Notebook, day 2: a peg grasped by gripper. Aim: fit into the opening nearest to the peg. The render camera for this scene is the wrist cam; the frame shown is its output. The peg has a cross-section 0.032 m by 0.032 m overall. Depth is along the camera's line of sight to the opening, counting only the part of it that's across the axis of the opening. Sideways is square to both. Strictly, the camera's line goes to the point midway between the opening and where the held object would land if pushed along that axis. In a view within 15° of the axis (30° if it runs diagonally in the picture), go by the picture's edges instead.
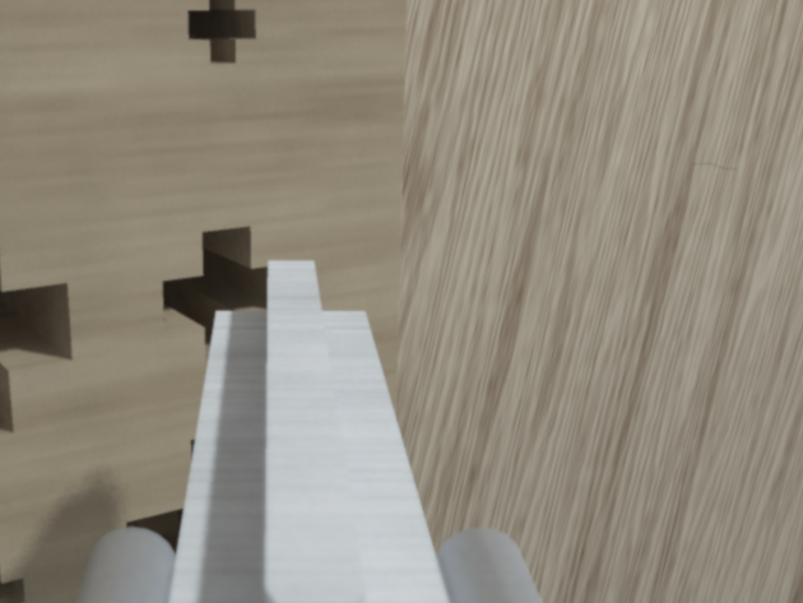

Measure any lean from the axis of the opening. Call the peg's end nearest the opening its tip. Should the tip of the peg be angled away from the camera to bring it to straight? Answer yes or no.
no

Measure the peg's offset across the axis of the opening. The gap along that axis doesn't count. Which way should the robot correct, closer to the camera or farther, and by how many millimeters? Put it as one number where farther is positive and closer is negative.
+8.3 mm

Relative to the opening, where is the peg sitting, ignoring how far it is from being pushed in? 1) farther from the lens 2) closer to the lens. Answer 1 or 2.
2

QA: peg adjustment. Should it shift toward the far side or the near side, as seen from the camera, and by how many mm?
Far side, 8.3 mm

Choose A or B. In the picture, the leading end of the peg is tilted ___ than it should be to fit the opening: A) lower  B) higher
B
